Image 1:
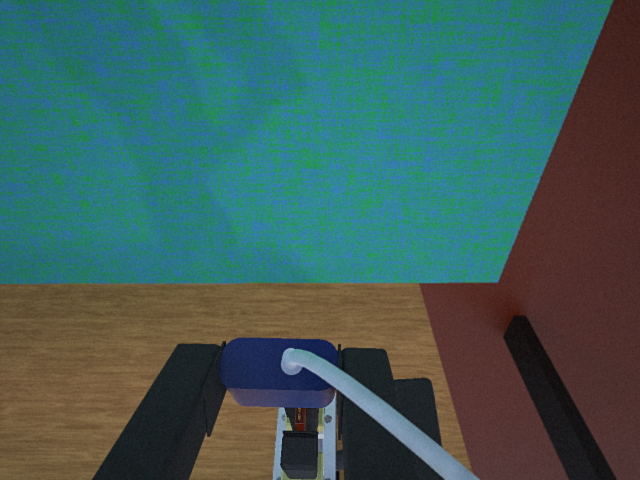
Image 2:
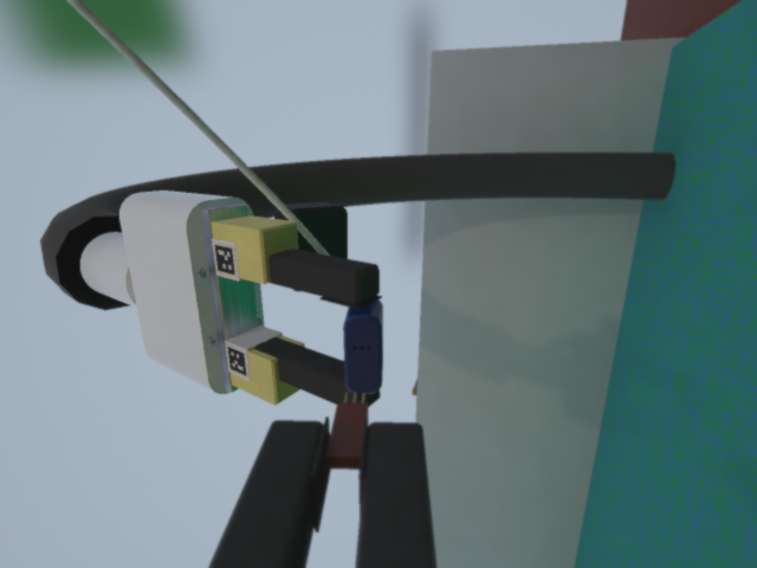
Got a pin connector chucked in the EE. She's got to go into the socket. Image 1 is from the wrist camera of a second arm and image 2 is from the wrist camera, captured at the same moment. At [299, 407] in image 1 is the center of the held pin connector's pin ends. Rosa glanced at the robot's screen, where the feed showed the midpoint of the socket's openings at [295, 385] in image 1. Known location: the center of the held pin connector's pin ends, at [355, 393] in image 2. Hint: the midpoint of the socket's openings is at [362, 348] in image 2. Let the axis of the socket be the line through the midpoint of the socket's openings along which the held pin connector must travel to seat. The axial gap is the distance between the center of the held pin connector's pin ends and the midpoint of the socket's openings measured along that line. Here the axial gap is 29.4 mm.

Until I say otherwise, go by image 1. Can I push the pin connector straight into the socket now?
Yes. It's lined up and straight, so push it straight in.
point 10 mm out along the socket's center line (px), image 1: [296, 393]
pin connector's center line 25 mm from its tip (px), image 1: [301, 421]
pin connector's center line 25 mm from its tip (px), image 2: [346, 452]
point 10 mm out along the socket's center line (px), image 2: [360, 362]
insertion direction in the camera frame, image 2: [0.03, -0.31, 0.95]
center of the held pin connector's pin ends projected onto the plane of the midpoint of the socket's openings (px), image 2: [362, 348]
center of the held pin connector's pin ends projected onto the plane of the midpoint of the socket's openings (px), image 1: [295, 385]
